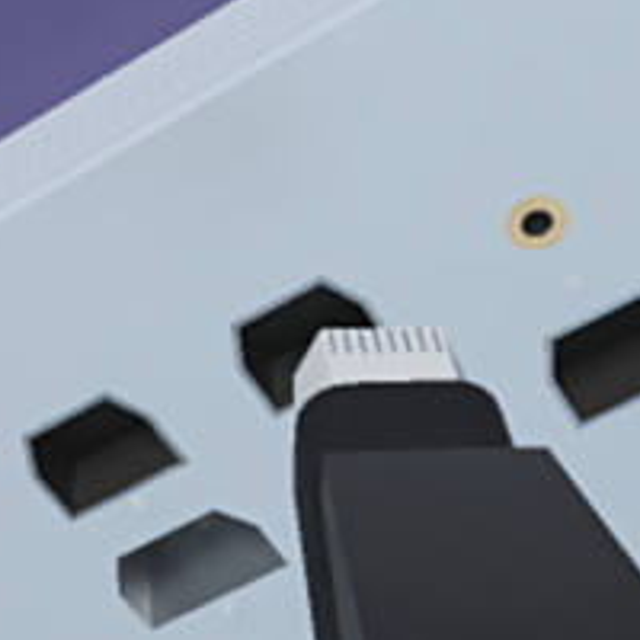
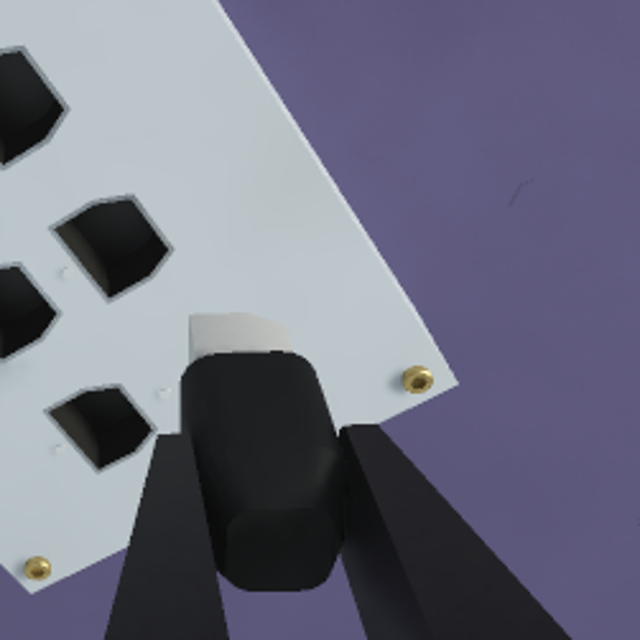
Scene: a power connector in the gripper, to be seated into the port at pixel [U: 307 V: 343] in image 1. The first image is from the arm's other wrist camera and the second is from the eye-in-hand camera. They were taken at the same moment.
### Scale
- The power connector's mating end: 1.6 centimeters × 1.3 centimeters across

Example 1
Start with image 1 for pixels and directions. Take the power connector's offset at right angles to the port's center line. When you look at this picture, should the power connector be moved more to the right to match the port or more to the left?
left
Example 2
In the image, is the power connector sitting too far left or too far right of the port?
Right
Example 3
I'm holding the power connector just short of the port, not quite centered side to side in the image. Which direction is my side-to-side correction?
Leftward.
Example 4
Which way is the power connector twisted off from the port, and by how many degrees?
Clockwise, 31°
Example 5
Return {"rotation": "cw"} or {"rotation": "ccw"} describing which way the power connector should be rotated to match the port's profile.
{"rotation": "ccw"}
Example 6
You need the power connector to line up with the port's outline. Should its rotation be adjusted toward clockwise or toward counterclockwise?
It should be adjusted toward counterclockwise.
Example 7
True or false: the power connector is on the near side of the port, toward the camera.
True
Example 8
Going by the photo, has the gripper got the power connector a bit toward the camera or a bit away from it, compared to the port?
A bit toward the camera, 14.1 mm.
